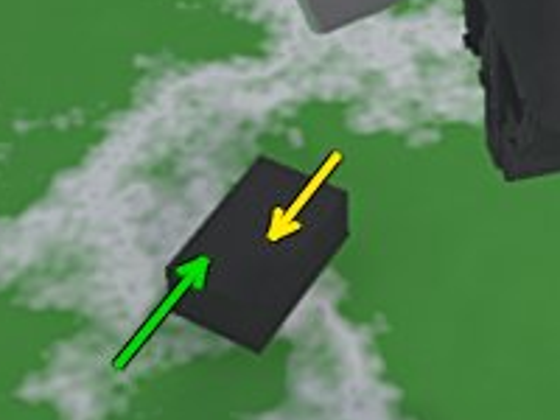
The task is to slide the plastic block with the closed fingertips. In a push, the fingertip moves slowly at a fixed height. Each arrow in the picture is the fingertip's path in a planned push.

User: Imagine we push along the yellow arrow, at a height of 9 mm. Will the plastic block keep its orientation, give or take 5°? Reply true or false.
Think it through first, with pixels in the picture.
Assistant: The push goes from (336, 156) to (273, 235).
In the picture, it goes mostly down.
The center of mass is at (260, 251).
The push's line passes through the center of mass.
Pushing down, through the center of mass, slides it with almost no turn.
Answer: true
